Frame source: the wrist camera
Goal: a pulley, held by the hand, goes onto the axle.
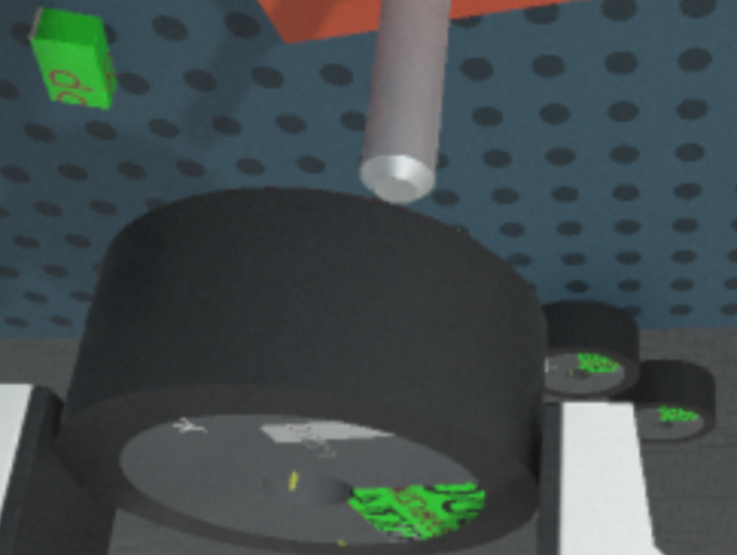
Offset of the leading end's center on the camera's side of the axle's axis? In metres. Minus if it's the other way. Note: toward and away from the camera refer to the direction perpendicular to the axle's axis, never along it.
+0.0076

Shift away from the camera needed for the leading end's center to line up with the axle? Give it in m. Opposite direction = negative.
+0.0076

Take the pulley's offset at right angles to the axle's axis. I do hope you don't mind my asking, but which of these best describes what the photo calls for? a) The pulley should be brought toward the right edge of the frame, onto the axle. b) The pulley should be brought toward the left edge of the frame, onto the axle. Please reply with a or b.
a

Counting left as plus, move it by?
-5.8 mm

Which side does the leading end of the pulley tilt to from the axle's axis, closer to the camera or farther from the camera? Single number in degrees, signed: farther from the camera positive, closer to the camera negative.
+2

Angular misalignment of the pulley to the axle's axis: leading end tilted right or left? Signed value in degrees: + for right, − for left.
+1

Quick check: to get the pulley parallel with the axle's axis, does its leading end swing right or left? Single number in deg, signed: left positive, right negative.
+1
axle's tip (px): [396, 190]
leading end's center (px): [332, 317]
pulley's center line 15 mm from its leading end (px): [314, 439]
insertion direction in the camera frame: [0.03, -0.92, 0.39]
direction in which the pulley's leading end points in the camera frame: [0.03, -0.91, 0.42]
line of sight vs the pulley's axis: 61°
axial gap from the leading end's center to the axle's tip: 0.0234 m
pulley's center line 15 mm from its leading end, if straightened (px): [316, 441]
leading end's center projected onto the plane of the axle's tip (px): [353, 147]
